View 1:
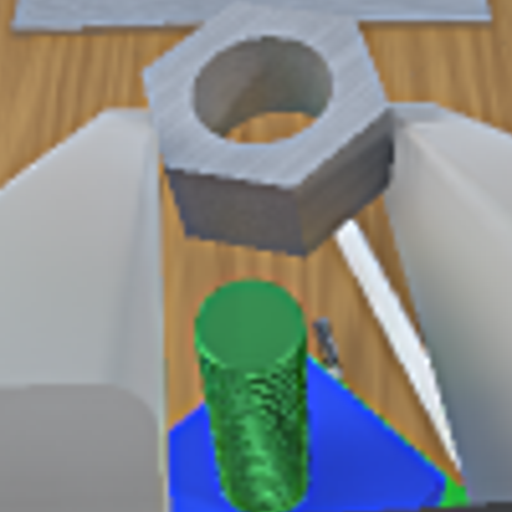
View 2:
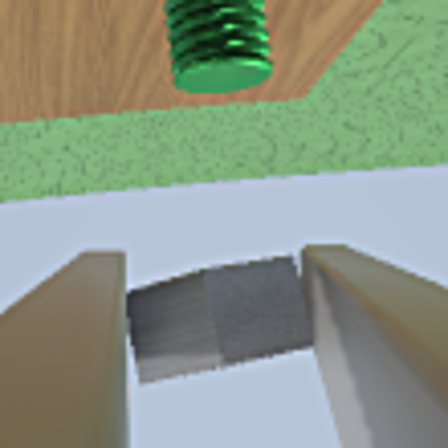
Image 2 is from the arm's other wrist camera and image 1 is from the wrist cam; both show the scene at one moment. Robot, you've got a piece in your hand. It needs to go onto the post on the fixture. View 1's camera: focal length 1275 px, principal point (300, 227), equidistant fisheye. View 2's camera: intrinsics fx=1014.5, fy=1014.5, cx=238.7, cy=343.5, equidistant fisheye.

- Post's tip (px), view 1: (249, 323)
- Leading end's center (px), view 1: (277, 163)
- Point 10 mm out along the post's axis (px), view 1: (245, 283)
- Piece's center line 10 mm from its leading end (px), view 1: (266, 109)
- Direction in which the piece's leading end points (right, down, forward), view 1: [0.11, 0.58, 0.81]
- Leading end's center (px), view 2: (210, 277)
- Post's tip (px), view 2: (223, 80)
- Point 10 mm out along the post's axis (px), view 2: (231, 142)
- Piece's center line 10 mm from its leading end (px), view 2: (224, 342)
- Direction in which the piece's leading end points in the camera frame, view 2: [-0.21, -0.98, 0.03]
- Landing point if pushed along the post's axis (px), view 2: (188, 90)
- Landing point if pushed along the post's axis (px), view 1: (284, 296)

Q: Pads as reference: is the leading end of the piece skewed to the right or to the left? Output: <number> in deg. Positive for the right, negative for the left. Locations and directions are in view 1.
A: 10

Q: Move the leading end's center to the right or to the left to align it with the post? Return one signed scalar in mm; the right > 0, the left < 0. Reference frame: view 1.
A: -5.2

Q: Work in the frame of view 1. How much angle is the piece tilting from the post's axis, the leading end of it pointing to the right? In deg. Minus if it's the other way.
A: 5

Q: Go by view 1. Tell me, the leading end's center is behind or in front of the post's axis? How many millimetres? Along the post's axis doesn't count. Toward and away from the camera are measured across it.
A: Behind, 4.0 mm

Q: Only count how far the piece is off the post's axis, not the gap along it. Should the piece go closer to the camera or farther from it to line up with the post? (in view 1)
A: Closer
